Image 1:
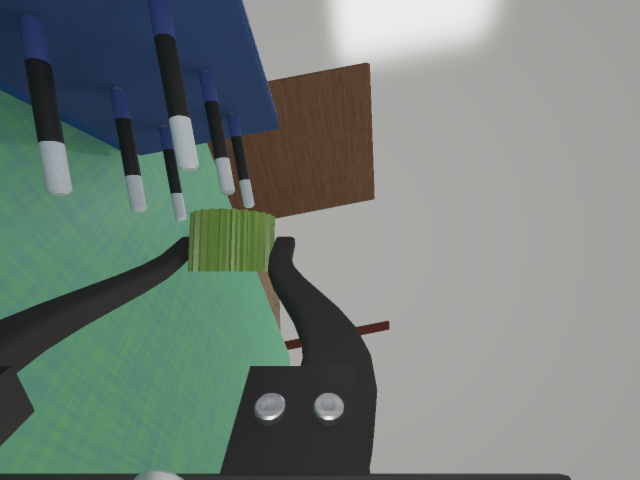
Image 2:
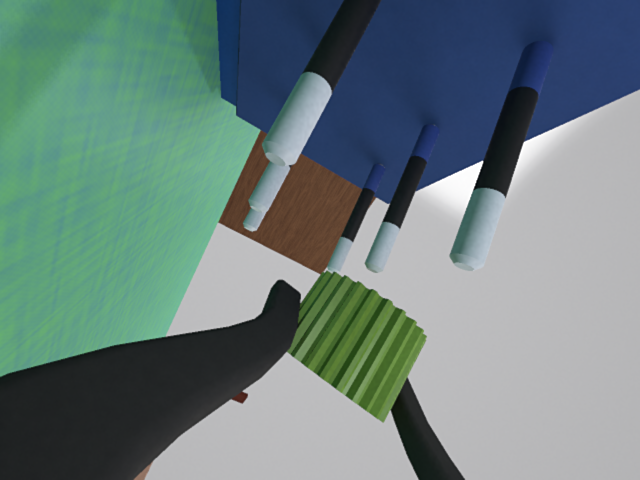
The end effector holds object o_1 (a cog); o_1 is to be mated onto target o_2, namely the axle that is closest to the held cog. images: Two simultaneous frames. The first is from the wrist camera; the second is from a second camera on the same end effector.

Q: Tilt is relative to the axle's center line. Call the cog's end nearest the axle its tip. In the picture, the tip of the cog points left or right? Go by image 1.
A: right
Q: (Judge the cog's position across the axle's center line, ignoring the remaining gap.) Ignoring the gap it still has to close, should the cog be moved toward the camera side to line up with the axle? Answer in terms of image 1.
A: No
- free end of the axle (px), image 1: (228, 194)
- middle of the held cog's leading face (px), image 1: (234, 216)
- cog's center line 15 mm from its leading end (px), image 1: (232, 258)
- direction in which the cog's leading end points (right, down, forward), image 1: [0.00, -1.00, 0.09]
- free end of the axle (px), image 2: (372, 270)
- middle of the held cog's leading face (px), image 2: (370, 306)
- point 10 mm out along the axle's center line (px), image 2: (357, 306)
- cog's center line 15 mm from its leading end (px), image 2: (336, 362)
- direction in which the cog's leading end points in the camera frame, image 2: [0.56, -0.76, 0.32]
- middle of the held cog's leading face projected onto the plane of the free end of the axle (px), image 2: (384, 273)
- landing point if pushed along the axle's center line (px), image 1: (229, 191)
